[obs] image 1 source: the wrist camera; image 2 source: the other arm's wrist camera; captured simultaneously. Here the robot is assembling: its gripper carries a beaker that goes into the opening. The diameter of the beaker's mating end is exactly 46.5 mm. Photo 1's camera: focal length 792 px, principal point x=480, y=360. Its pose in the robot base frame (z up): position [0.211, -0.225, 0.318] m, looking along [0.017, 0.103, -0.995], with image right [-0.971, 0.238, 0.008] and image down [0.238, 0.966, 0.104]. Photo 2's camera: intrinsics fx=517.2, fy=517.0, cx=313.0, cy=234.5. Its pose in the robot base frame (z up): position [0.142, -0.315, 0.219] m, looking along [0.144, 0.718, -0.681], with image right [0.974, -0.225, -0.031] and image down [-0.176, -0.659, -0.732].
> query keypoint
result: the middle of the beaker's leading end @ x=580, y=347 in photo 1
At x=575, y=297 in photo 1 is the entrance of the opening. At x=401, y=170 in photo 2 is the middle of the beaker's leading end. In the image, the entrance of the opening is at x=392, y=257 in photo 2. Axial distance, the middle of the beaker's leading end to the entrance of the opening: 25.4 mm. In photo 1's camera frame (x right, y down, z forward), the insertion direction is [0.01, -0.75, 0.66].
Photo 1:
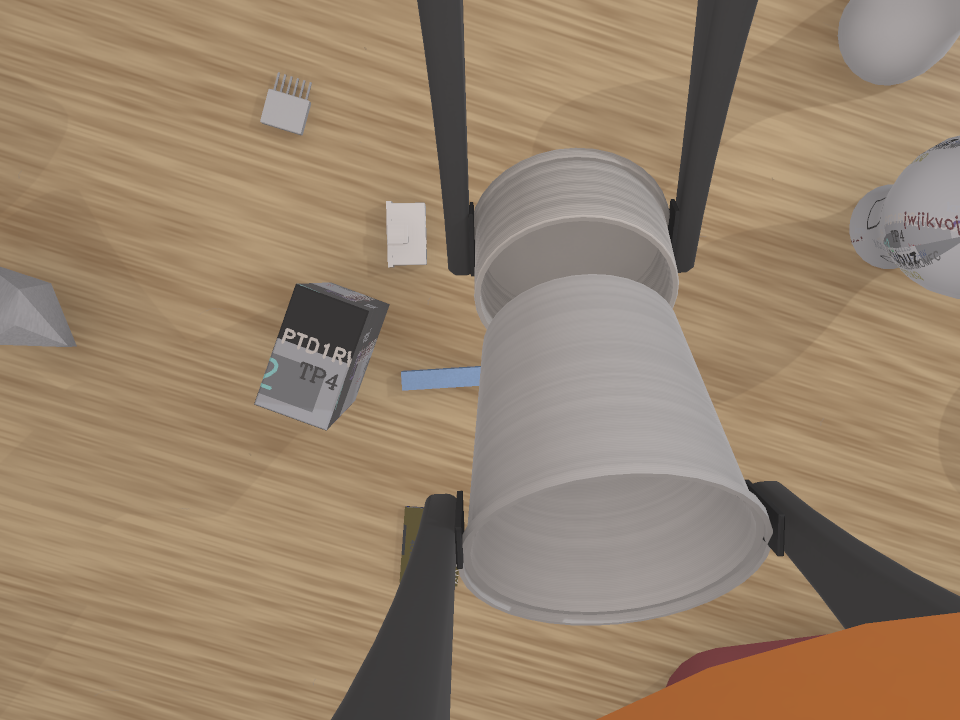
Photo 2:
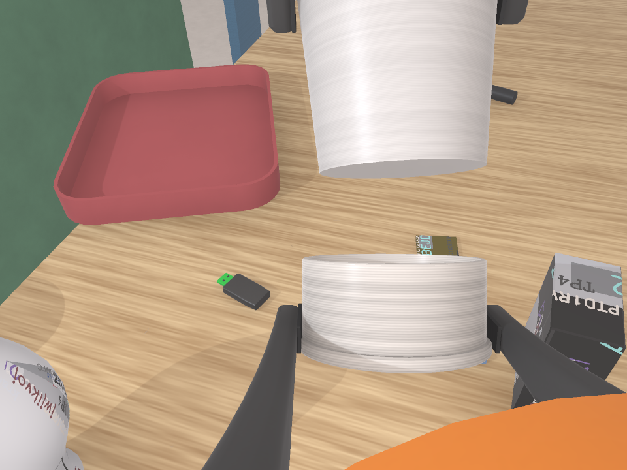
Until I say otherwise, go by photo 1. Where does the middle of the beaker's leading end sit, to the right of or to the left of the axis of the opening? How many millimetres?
0.2 mm left

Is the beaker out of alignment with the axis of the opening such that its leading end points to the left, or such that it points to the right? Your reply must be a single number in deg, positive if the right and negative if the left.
-2

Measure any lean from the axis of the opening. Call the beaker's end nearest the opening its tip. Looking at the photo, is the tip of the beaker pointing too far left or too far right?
It's pointing too far left.

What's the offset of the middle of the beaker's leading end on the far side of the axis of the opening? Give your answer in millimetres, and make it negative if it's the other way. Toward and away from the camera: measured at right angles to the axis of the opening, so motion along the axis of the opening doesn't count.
-8.1

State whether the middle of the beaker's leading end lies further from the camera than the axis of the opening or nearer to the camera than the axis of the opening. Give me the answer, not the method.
Nearer
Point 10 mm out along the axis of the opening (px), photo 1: x=578, y=324
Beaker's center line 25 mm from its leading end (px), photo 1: x=593, y=432
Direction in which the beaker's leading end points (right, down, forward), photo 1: [-0.03, -0.74, 0.67]
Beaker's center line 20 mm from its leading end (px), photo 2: x=398, y=99
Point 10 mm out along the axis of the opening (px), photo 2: x=392, y=224
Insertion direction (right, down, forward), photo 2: [0.00, 1.00, 0.01]
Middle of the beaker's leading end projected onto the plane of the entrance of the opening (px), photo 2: x=400, y=259
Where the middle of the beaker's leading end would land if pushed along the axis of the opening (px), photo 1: x=572, y=274

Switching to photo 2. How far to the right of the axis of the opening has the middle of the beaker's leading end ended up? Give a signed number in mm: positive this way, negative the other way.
+2.5

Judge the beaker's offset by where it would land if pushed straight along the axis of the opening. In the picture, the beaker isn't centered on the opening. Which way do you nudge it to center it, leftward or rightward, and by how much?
Leftward, 2.5 mm
